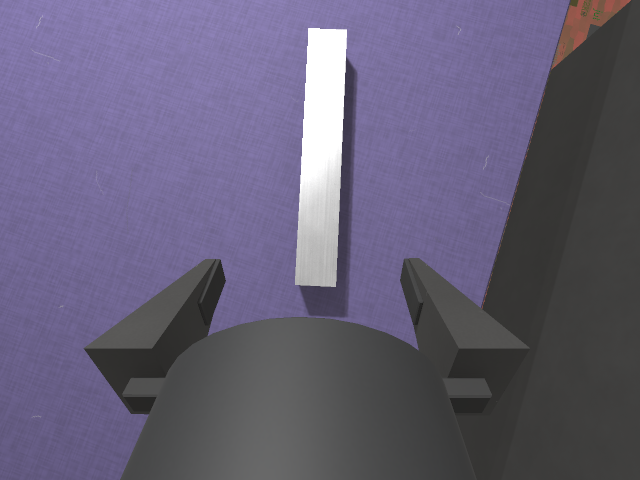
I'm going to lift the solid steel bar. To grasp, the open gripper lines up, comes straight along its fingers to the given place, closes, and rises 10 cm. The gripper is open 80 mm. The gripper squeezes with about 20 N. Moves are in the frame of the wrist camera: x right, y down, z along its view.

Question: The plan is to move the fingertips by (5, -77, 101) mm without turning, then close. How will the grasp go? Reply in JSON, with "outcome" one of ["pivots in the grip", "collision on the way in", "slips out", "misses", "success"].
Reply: {"outcome": "success"}

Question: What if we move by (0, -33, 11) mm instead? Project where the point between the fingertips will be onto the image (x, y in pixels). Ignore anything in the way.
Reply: (312, 198)

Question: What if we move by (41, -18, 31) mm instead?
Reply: (387, 230)

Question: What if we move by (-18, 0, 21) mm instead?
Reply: (278, 265)

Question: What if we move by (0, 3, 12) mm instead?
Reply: (312, 273)

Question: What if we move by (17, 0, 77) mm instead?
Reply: (339, 259)

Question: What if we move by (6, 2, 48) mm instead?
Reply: (324, 265)

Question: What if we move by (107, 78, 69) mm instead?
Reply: (473, 376)
